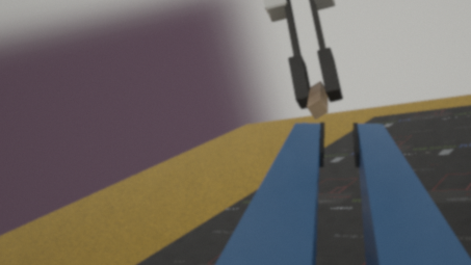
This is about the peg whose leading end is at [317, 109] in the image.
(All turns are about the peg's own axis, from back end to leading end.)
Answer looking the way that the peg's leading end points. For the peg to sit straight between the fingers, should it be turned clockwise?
no

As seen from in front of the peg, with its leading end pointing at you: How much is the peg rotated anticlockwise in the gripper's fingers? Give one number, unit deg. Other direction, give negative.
18

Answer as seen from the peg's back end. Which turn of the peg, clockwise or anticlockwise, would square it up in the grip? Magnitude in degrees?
18° anticlockwise

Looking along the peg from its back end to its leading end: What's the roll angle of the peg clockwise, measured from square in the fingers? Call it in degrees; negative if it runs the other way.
18
